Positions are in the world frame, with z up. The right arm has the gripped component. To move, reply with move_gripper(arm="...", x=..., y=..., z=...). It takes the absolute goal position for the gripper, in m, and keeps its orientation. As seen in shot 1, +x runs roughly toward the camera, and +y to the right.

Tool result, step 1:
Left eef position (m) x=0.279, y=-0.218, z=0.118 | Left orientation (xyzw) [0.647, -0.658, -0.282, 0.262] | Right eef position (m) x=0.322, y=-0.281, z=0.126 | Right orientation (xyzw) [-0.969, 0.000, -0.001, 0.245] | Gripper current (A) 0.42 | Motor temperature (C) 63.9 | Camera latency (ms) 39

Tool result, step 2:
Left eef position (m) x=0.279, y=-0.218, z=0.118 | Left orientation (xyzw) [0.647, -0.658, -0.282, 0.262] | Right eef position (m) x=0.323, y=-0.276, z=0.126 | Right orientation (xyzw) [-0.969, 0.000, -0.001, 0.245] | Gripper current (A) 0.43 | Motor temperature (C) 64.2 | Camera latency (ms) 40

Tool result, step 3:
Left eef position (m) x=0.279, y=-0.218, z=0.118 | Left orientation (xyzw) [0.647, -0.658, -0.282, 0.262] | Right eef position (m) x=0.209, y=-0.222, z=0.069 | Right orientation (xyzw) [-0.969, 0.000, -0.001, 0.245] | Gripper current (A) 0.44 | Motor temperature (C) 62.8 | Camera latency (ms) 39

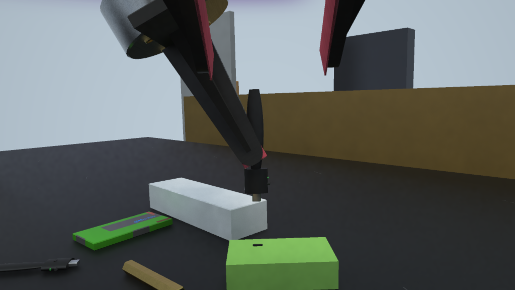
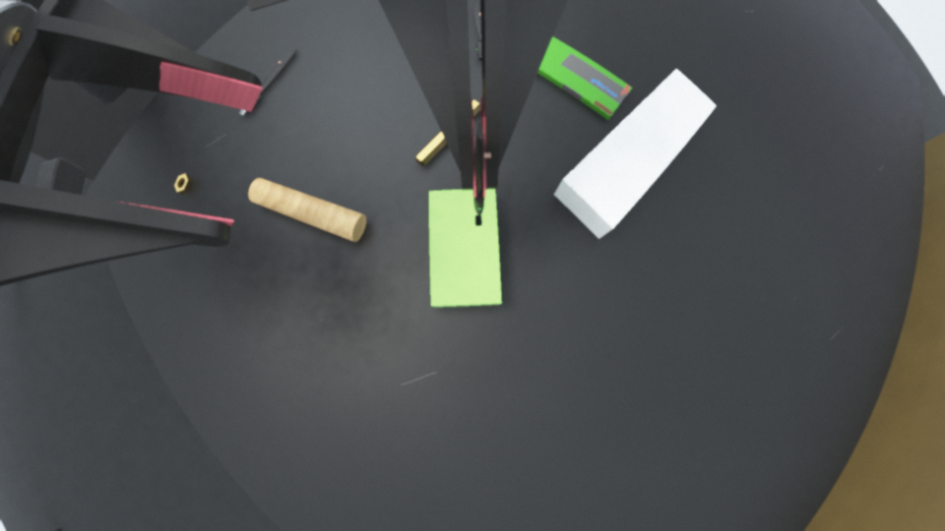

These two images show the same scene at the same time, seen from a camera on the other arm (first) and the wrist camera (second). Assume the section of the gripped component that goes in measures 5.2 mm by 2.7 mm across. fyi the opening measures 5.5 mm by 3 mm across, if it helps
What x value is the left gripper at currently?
0.279
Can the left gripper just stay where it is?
move_gripper(arm="left", x=0.279, y=-0.218, z=0.118)
